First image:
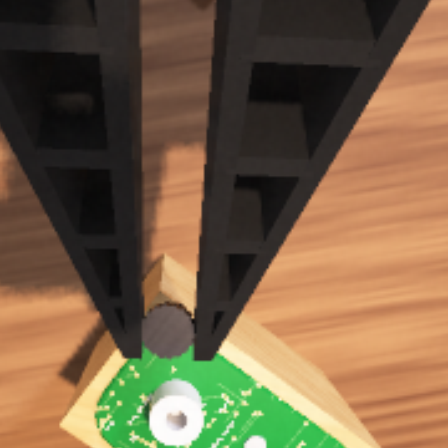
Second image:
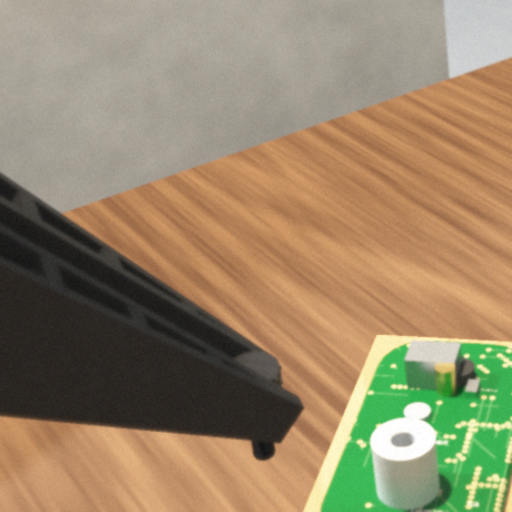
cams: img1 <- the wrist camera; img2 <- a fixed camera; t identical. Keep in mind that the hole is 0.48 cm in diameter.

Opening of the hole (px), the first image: (176, 421)
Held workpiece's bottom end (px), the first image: (177, 312)
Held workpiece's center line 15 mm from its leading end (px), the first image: (169, 327)
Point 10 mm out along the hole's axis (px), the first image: (176, 438)
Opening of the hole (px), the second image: (403, 438)
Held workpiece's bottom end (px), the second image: (264, 453)
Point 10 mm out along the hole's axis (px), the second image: (398, 394)
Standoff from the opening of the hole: 7 mm
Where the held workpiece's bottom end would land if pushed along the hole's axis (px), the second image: (269, 485)
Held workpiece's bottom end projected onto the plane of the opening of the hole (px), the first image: (177, 305)
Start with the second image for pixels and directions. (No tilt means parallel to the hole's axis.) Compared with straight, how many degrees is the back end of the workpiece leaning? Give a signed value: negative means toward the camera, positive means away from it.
-5.6°
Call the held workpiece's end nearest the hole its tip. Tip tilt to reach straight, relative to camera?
5.6° toward the camera.
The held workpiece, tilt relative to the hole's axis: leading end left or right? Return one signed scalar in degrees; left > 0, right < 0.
1.0
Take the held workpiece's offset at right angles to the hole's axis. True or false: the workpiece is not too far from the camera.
True
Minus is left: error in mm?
-25 mm
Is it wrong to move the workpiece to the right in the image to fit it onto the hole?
No
